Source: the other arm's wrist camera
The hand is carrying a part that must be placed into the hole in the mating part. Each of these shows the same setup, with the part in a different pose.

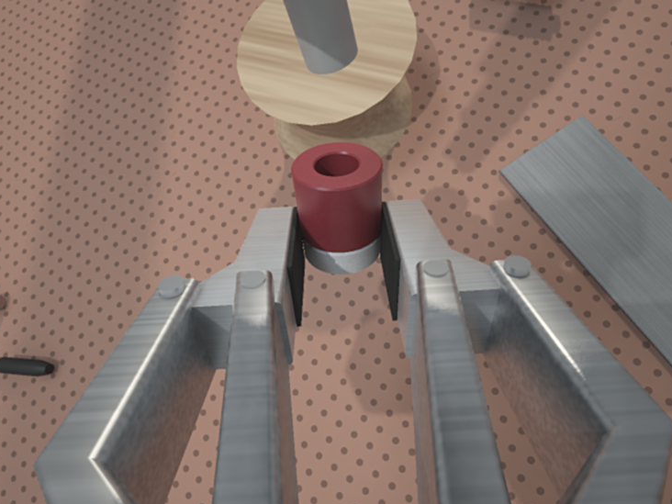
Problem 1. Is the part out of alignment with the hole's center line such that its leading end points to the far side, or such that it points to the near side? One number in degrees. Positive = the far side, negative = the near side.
15
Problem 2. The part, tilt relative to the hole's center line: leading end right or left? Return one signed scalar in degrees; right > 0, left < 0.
12
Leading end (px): (331, 56)
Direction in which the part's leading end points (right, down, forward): [0.25, 0.45, 0.86]
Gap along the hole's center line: 24 mm

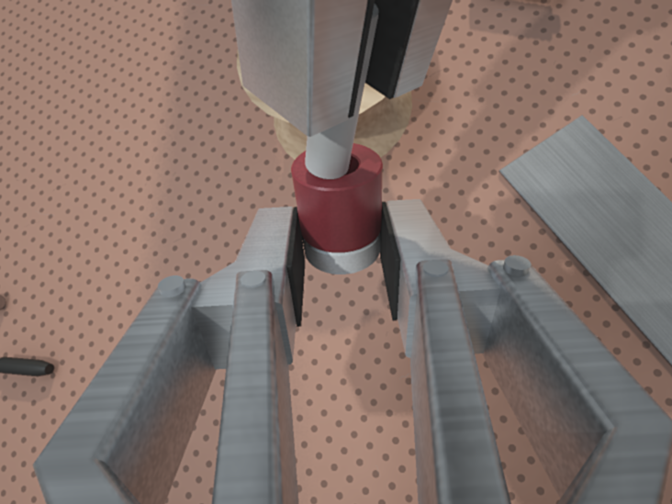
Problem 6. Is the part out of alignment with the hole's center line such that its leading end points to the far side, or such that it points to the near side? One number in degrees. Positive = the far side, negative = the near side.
9
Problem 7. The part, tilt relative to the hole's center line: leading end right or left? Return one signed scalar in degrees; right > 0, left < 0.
-11
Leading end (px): (326, 164)
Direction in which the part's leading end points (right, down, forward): [-0.15, 0.56, 0.81]
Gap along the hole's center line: 1 mm

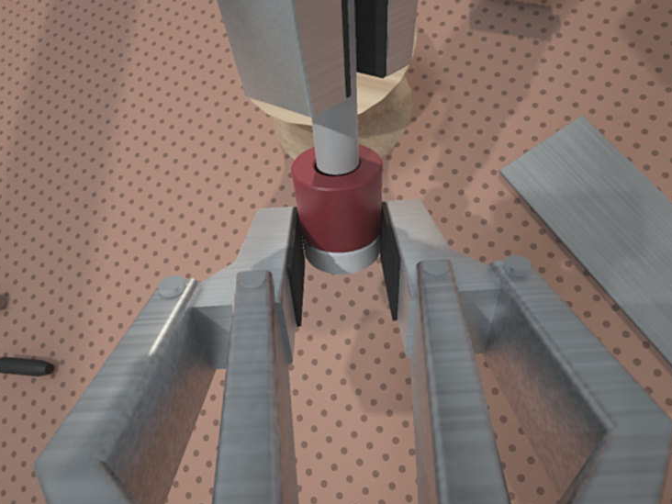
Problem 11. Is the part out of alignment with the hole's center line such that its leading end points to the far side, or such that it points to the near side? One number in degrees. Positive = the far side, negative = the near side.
0
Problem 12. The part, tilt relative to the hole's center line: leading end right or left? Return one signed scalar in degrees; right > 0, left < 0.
0
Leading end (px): (337, 162)
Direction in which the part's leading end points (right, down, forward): [0.05, 0.69, 0.73]
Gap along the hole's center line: 0 mm

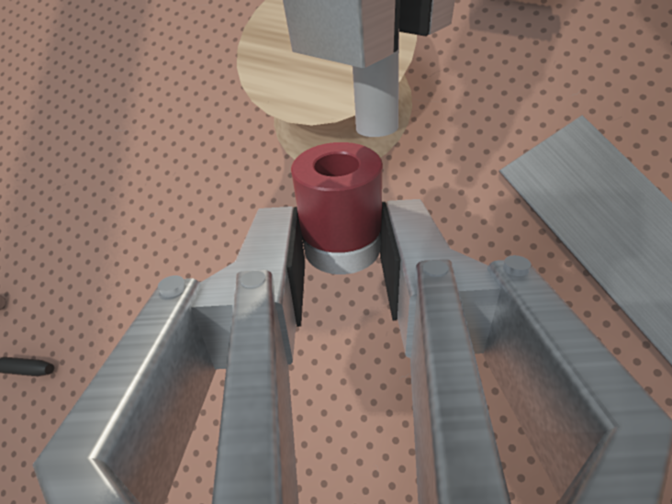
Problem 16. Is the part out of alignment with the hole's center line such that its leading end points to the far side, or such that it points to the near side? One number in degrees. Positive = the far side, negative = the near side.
-3
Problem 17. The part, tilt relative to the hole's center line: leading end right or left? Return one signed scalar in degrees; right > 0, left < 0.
2
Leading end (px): (377, 127)
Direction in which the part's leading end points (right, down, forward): [0.09, 0.72, 0.69]
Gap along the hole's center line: 5 mm

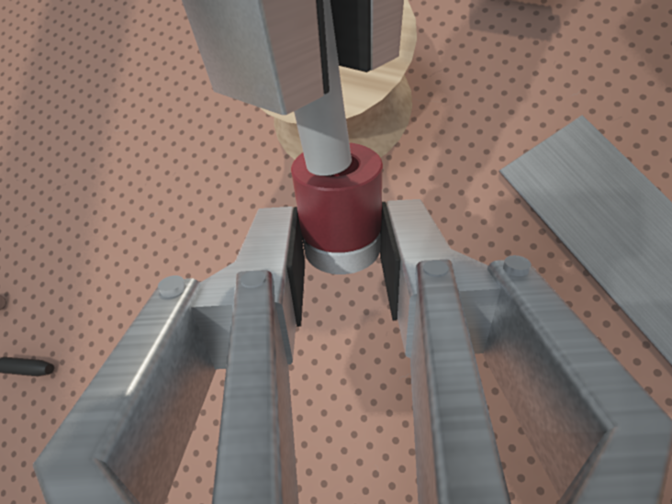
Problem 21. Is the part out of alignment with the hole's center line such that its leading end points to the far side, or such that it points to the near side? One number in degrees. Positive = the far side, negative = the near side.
1
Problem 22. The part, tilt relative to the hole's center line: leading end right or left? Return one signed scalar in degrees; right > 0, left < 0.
5
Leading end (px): (328, 162)
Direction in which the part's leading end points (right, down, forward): [0.14, 0.66, 0.74]
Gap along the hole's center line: 4 mm

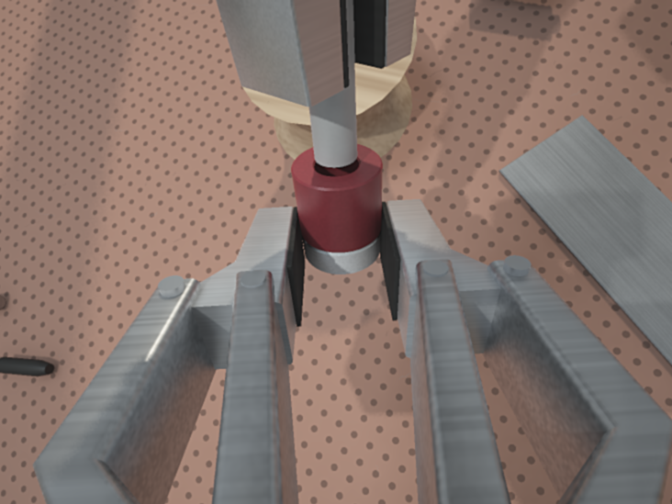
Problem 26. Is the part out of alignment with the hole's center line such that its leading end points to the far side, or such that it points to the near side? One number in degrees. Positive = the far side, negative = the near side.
0
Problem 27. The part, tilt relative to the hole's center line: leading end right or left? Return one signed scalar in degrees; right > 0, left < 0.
0
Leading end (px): (336, 156)
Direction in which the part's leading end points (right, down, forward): [0.05, 0.68, 0.73]
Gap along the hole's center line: 2 mm

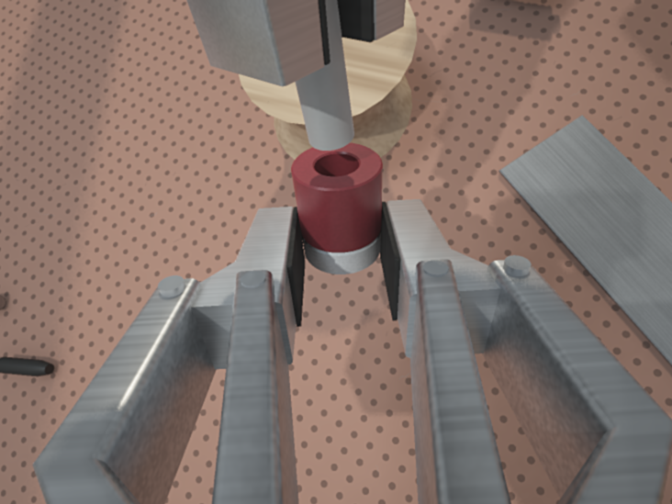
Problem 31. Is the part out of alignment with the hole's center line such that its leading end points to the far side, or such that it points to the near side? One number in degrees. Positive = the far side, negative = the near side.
7
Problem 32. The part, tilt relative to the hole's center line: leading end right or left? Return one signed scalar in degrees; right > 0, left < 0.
5
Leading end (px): (331, 136)
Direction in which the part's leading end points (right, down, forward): [0.14, 0.59, 0.80]
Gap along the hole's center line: 8 mm

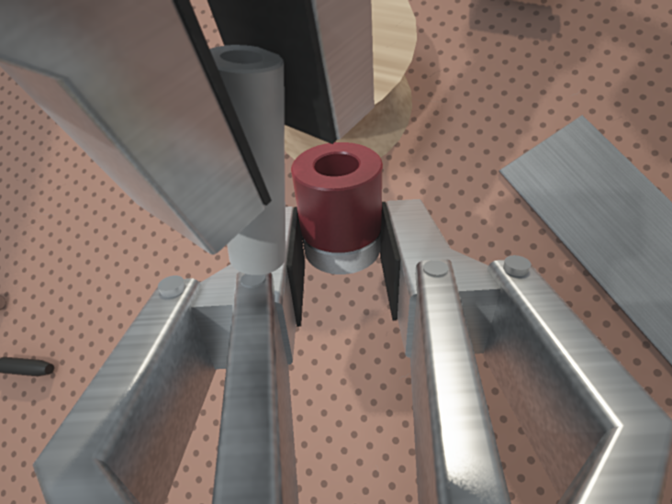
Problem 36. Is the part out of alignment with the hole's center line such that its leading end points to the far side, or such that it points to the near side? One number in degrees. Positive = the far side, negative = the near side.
0
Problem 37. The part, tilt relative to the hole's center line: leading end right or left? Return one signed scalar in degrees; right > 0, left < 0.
-8
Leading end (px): (257, 255)
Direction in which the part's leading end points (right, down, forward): [-0.09, 0.70, 0.70]
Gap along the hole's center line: 1 mm
